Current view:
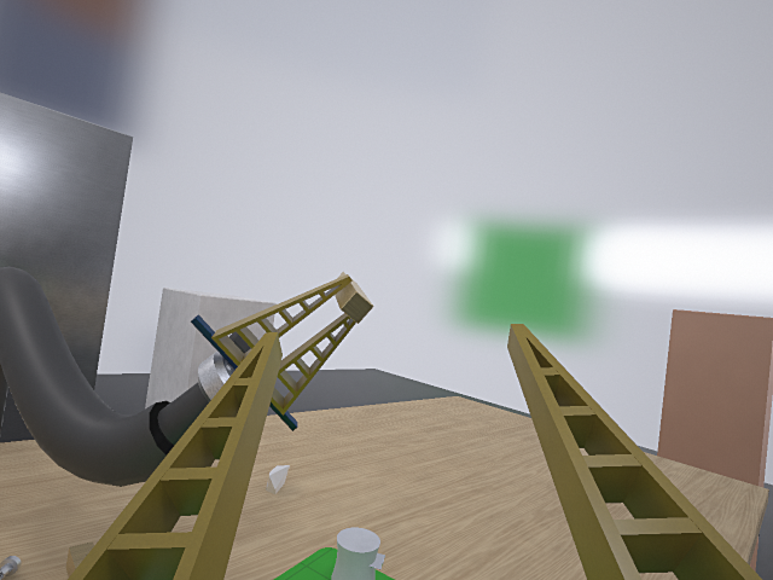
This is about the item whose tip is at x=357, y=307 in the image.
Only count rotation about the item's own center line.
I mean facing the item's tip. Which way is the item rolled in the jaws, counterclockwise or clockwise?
counterclockwise
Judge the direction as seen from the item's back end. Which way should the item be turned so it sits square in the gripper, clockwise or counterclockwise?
counterclockwise
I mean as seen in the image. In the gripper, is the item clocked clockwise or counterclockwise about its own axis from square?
counterclockwise
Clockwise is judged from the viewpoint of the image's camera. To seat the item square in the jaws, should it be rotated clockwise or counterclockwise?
clockwise
